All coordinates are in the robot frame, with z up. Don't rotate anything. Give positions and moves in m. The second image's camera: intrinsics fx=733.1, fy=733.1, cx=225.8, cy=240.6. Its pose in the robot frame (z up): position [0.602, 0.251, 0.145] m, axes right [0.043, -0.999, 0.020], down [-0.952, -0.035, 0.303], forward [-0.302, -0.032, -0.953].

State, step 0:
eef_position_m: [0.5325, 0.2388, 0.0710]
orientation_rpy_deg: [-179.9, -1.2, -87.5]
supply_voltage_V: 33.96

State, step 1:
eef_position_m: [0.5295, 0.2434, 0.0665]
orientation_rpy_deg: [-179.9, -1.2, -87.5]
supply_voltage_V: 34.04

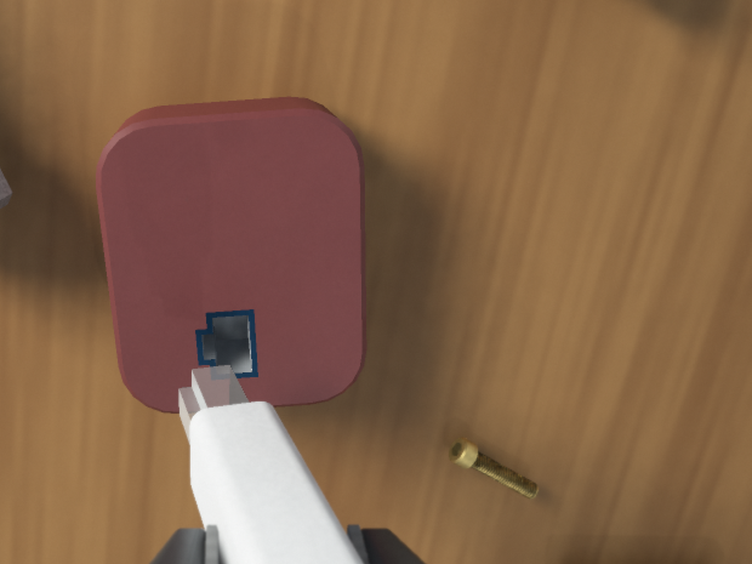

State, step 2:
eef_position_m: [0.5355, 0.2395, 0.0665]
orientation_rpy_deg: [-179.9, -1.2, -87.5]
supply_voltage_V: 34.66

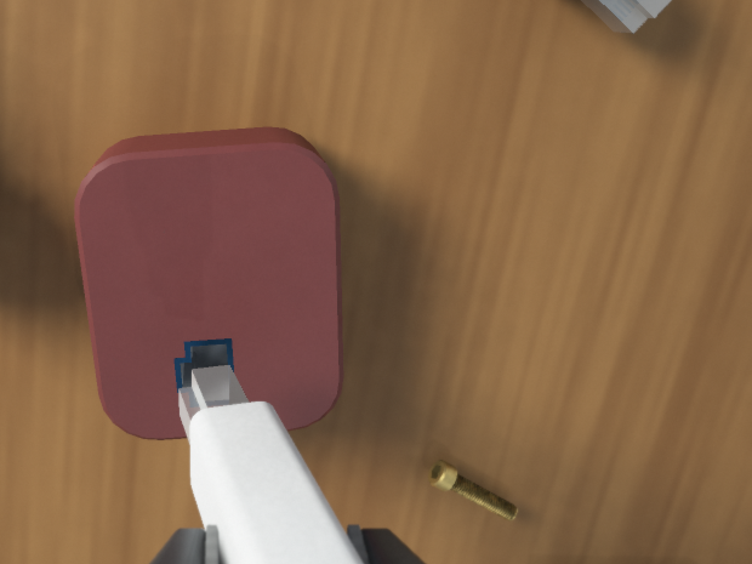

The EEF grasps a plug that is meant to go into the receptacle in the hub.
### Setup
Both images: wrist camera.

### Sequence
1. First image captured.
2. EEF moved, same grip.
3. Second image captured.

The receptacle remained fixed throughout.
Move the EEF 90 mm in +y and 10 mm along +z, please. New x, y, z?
[0.5355, 0.3295, 0.0765]
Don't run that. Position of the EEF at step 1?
[0.5295, 0.2434, 0.0665]
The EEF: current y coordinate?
0.2395 m
